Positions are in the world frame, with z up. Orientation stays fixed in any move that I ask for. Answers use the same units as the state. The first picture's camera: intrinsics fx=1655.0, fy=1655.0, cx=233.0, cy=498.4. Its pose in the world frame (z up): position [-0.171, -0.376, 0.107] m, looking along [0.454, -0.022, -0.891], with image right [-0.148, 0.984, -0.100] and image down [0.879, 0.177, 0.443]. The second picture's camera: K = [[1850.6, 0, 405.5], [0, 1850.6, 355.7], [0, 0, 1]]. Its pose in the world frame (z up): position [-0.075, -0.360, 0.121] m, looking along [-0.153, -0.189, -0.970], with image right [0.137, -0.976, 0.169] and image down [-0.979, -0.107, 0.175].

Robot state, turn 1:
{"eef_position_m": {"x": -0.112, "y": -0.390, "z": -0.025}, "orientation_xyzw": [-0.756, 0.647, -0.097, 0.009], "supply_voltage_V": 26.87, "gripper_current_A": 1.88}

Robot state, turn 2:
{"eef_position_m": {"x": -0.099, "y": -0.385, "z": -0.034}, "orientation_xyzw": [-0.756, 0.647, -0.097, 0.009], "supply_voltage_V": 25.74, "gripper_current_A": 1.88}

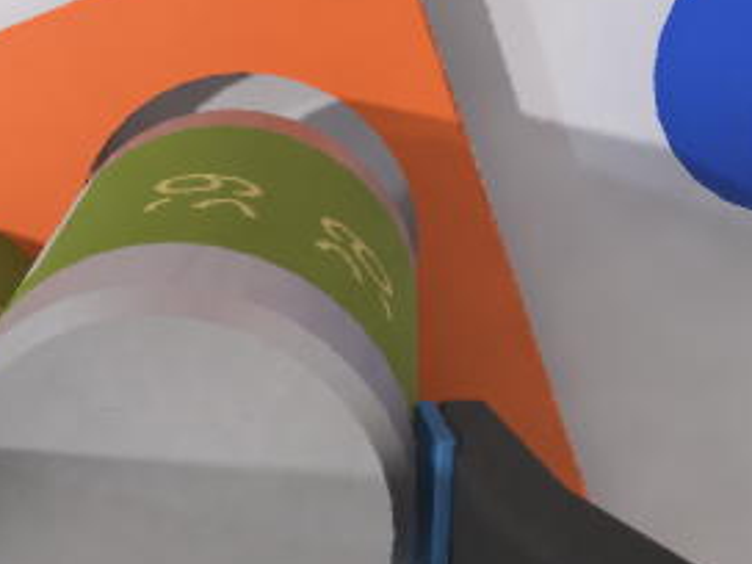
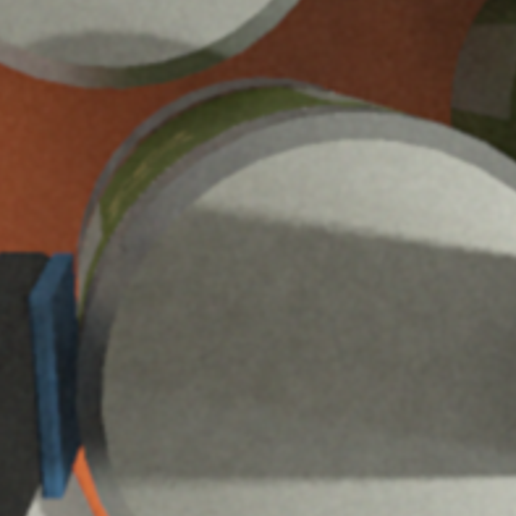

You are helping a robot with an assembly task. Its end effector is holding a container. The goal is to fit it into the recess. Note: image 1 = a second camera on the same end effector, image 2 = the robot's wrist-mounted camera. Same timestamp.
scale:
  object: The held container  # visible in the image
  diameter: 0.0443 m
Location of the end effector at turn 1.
{"x": -0.112, "y": -0.390, "z": -0.025}

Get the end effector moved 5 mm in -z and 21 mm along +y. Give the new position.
{"x": -0.099, "y": -0.364, "z": -0.039}

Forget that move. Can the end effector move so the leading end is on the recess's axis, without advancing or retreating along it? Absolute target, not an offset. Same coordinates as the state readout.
{"x": -0.099, "y": -0.385, "z": -0.034}
